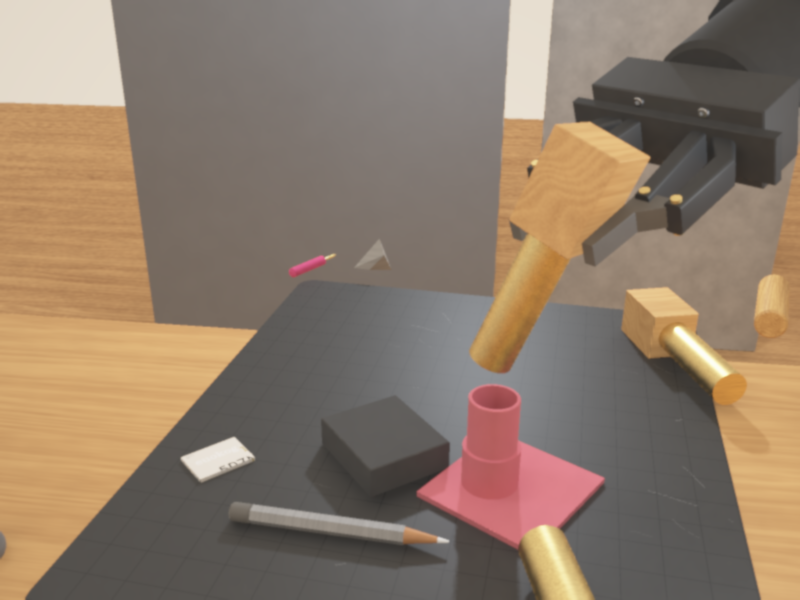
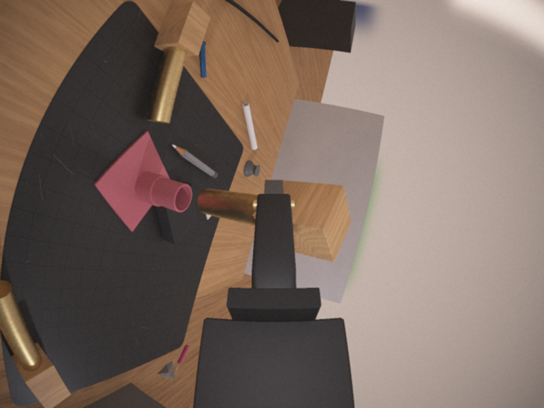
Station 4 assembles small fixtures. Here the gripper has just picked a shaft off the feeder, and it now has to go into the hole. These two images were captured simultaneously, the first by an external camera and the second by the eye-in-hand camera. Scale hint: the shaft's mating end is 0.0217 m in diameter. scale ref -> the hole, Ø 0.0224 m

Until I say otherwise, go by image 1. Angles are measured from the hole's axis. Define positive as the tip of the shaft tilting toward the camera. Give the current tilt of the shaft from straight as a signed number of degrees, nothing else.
-4
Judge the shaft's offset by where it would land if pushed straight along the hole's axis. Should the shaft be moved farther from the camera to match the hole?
Yes
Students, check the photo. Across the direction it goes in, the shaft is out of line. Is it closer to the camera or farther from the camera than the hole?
Closer
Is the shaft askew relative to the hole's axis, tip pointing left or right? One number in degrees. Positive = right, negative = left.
-21
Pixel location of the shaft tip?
(490, 358)
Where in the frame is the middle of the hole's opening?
(494, 397)
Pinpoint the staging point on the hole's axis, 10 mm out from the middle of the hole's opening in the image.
(495, 379)
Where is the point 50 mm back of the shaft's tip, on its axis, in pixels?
(535, 272)
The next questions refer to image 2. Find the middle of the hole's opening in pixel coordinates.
(183, 198)
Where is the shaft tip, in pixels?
(207, 201)
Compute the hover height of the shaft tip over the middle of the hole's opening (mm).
23.3 mm
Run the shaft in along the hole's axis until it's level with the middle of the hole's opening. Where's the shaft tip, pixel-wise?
(186, 195)
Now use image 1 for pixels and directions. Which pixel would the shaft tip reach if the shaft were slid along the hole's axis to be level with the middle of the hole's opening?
(487, 400)
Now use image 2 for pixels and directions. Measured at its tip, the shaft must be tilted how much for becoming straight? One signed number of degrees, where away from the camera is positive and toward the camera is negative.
-21°
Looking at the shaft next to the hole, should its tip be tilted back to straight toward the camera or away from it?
Its tip should be tilted back toward the camera.
